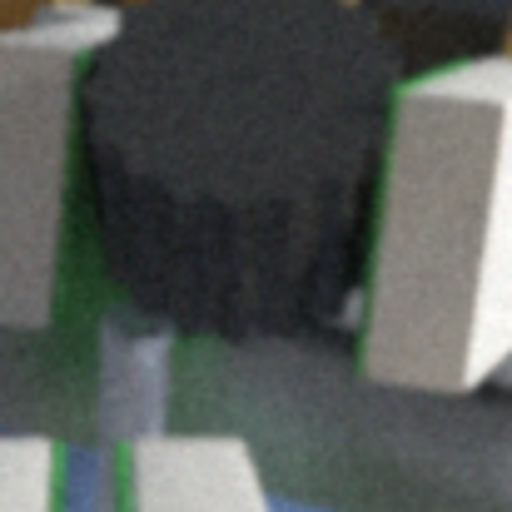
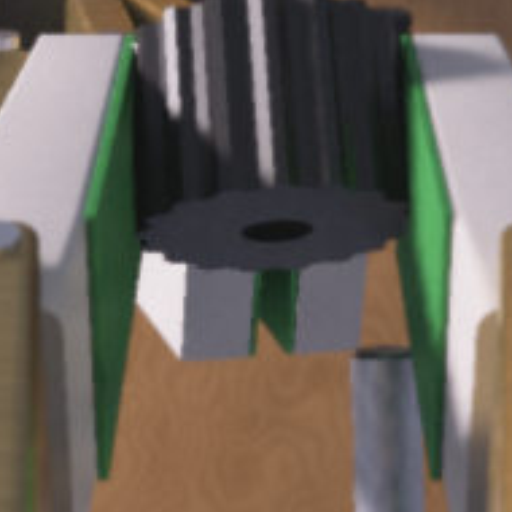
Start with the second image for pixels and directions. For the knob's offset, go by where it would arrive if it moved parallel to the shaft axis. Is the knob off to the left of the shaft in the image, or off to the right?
It's off to the left.

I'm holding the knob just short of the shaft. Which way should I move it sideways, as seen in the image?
Right.

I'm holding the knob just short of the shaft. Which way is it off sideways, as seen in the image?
Left.

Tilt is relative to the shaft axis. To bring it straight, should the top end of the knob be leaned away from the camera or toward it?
Lean it 22 degrees toward the camera.

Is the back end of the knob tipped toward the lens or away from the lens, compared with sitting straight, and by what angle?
Away from the lens, 22°

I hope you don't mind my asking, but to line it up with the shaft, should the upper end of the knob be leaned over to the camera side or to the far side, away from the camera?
Camera side

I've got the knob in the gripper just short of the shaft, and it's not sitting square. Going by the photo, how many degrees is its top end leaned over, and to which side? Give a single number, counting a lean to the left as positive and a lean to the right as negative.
3°
